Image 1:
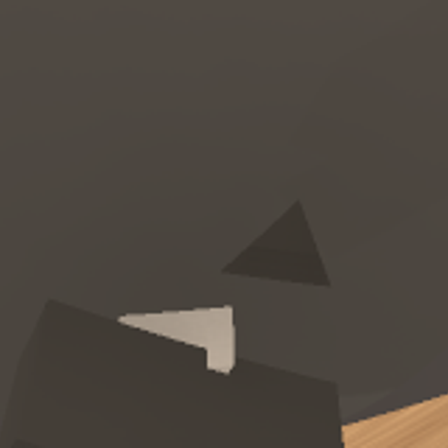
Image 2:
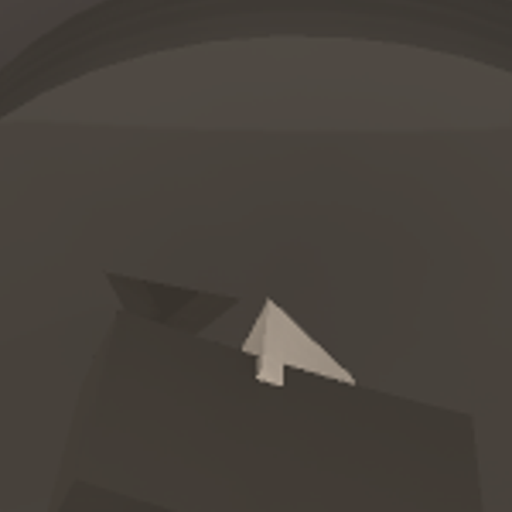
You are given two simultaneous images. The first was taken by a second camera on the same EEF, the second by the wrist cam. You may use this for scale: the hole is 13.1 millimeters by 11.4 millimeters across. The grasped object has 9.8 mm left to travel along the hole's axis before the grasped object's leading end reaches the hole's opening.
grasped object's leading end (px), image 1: (180, 333)
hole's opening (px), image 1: (283, 253)
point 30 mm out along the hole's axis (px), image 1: (303, 420)
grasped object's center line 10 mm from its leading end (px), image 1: (176, 394)
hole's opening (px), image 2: (166, 313)
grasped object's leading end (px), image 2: (280, 355)
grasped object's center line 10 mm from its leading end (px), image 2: (275, 428)
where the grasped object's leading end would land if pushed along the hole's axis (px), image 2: (286, 285)
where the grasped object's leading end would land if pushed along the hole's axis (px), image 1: (182, 285)
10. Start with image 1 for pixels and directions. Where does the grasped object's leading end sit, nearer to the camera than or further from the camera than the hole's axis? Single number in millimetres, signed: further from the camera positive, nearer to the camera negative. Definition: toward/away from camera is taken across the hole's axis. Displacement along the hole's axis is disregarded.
+3.8
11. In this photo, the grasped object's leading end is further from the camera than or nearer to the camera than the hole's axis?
further
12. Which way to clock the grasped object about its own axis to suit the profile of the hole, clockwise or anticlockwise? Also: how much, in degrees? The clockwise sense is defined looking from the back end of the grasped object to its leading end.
40.6° anticlockwise
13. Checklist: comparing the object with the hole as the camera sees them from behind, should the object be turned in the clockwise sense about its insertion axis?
No
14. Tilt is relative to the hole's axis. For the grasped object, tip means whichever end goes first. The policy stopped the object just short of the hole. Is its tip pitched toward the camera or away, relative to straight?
Its tip is pitched toward the camera.
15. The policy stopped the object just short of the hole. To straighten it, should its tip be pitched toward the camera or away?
Its tip should be pitched away from the camera.
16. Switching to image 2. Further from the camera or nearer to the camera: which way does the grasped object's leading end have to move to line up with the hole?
further
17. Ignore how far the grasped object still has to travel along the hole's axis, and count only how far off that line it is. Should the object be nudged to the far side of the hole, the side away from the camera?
Yes
